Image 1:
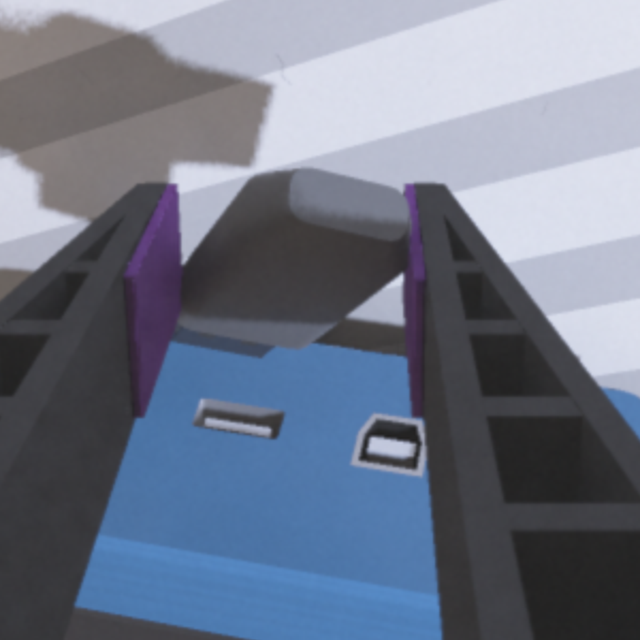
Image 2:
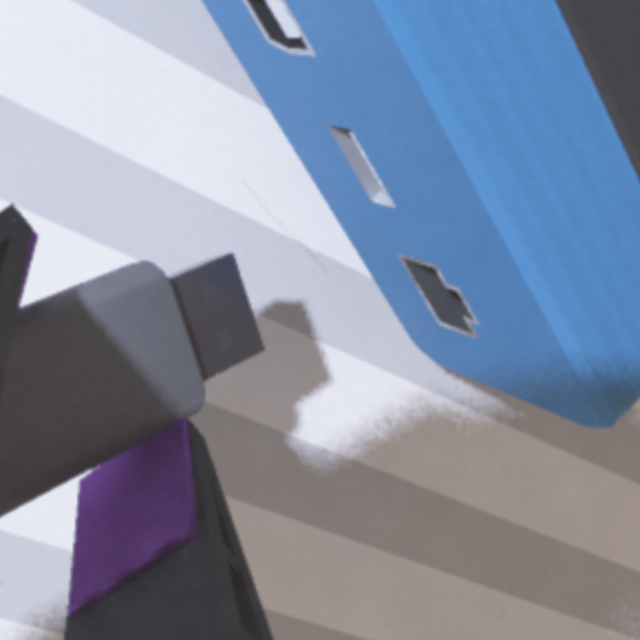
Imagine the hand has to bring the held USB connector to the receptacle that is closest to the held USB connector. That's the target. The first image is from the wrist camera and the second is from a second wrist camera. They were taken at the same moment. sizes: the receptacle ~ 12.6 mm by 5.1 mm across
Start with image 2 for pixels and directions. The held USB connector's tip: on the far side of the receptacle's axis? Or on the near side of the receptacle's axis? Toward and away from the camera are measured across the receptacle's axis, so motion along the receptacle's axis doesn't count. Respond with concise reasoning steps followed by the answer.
Image 2: tip at (237, 303), receptacle at (361, 166)
Image 1: tip at (218, 333), receptacle at (238, 418)
Let g be the gap along the axis, d the offset away from image 2's camera, and s the offset downward in image 2
s ≈ 2.1 mm
In image 2 it looks 20.8 mm out along the axis: 0.92 g + 0.38 d = 20.8
In image 1 it looks 10.7 mm out along the axis: 0.61 g + 0.79 d - 0.12 s = 10.7
Solving: g = 24.8 mm, d = -5.3 mm
Final answer: Near side
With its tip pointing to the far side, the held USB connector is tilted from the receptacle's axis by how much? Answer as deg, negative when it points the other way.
30
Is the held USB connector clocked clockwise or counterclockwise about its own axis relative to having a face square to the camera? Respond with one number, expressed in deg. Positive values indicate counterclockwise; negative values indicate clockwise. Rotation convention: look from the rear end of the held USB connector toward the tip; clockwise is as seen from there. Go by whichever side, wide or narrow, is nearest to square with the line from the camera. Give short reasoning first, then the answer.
Across its tip, its midline runs from (221, 254) to (253, 352)
Square to the camera, that would run from (215, 256) to (259, 350)
So it's rolled about 10° clockwise
Final answer: -10
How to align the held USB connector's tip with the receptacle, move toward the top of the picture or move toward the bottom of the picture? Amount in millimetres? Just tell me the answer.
Up, 2.1 mm
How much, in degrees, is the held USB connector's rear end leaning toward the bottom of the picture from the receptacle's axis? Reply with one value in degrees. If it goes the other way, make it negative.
-13
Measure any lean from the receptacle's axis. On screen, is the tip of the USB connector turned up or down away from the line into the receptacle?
down
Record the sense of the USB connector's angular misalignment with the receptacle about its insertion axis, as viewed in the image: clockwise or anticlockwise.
anticlockwise
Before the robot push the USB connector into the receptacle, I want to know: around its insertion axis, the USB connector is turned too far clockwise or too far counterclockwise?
Too far counterclockwise
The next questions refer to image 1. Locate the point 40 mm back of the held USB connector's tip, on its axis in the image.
(327, 226)
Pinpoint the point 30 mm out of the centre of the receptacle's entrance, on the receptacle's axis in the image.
(222, 271)
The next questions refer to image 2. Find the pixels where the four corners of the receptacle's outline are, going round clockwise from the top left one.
(326, 124), (349, 128), (396, 208), (372, 201)
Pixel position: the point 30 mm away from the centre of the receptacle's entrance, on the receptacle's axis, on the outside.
(185, 325)
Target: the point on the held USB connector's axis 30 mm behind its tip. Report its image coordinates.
(38, 395)
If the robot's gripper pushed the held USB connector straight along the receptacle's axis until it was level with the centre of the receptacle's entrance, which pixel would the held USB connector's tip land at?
(385, 168)
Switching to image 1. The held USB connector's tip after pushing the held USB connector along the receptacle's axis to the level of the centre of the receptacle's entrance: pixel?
(232, 451)
